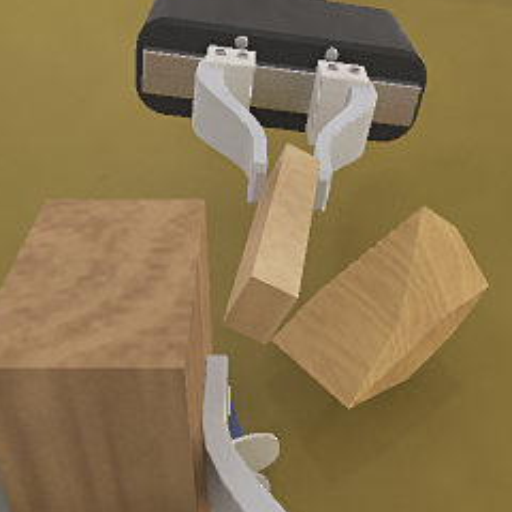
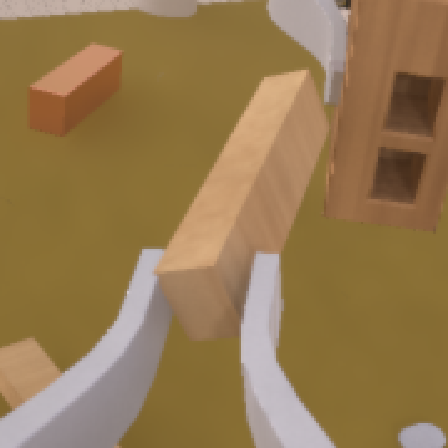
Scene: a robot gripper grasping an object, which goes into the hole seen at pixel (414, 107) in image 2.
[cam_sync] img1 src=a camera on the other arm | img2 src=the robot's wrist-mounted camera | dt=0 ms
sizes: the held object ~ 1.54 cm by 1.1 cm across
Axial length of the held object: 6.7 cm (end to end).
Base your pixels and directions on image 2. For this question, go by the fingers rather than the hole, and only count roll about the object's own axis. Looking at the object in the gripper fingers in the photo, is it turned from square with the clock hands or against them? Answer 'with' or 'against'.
against
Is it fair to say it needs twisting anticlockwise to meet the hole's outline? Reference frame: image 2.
No
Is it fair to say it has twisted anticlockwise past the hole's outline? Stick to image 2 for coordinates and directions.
Yes
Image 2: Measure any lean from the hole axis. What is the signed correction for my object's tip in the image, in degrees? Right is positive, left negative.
-8°
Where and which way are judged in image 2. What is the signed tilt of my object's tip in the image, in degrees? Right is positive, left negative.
8°
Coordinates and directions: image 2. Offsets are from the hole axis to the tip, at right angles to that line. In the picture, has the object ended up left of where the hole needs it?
Yes
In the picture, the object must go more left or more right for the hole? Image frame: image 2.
More right
